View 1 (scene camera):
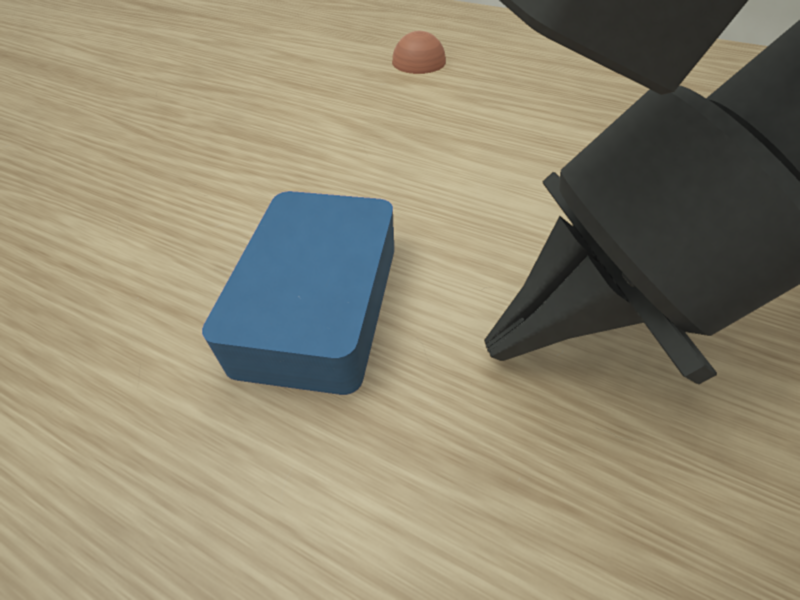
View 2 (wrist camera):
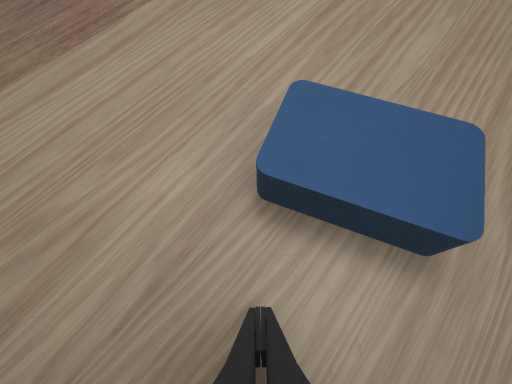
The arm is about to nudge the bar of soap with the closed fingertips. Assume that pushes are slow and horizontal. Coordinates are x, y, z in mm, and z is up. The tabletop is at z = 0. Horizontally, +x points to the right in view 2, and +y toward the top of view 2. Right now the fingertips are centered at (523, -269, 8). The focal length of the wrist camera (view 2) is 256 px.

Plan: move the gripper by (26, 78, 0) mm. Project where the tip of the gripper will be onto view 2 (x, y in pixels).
(310, 143)

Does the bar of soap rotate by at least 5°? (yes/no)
yes
